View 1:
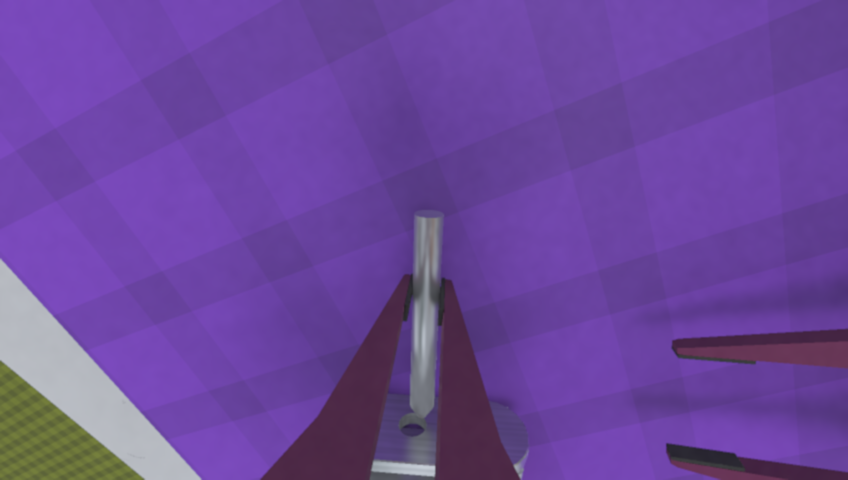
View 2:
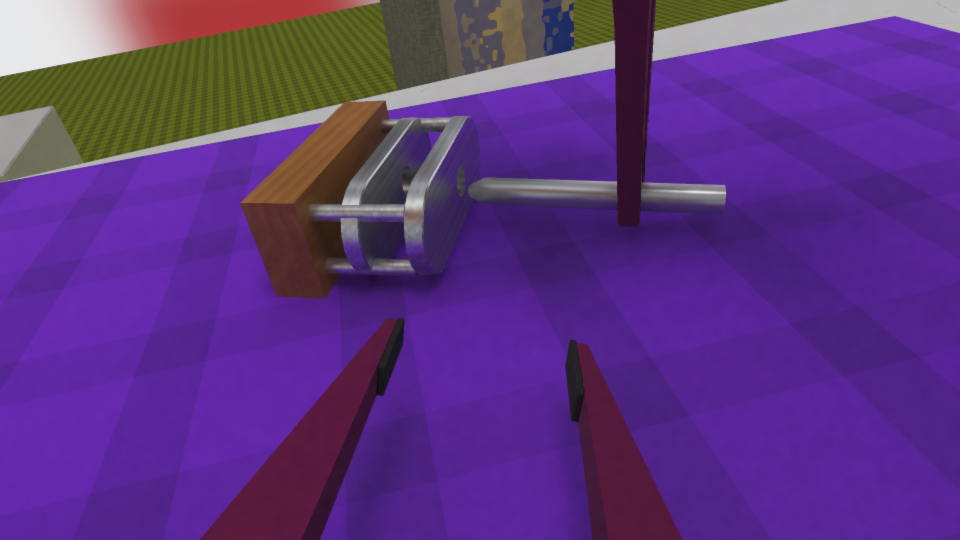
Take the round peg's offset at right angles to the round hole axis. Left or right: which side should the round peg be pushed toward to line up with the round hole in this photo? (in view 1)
left

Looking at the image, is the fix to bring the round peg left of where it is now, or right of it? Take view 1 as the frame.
The fix is to bring it left.

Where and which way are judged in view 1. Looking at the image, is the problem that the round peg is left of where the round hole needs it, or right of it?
It's right of it.

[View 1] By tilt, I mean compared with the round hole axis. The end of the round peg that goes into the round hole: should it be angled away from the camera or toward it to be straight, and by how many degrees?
Away from the camera, 2°

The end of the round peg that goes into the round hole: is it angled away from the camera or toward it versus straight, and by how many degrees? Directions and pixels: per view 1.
Toward the camera, 2°

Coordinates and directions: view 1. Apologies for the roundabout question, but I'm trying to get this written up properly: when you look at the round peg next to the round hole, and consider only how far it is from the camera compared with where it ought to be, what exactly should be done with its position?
Move it closer to the camera
